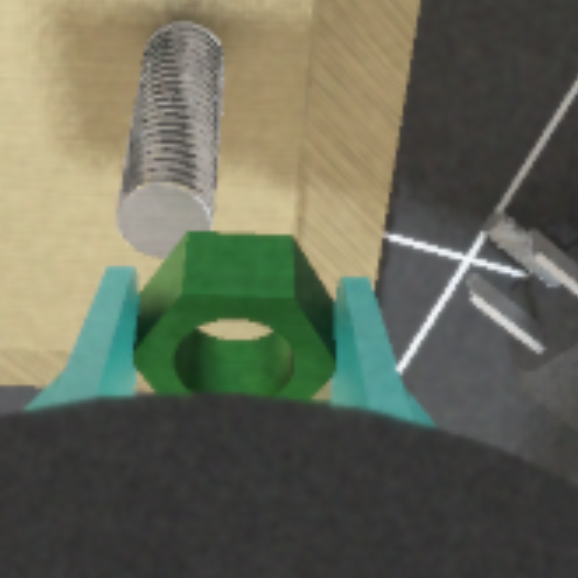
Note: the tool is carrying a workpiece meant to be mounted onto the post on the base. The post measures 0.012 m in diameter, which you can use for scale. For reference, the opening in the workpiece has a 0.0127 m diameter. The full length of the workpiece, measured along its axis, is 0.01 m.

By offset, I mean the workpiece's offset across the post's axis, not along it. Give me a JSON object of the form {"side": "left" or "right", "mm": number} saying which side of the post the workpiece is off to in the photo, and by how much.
{"side": "right", "mm": 9.0}
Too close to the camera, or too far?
Too close.
